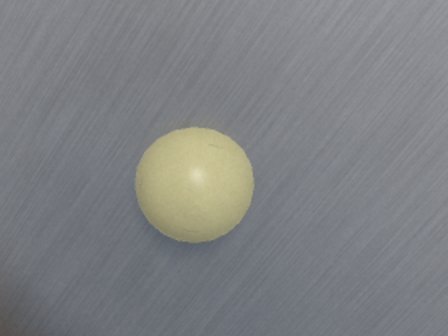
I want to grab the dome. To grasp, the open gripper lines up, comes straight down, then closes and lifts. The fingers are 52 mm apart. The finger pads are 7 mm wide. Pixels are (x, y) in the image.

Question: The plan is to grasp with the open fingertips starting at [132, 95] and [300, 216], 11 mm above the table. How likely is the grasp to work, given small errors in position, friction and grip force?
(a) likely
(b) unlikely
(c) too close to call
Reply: b
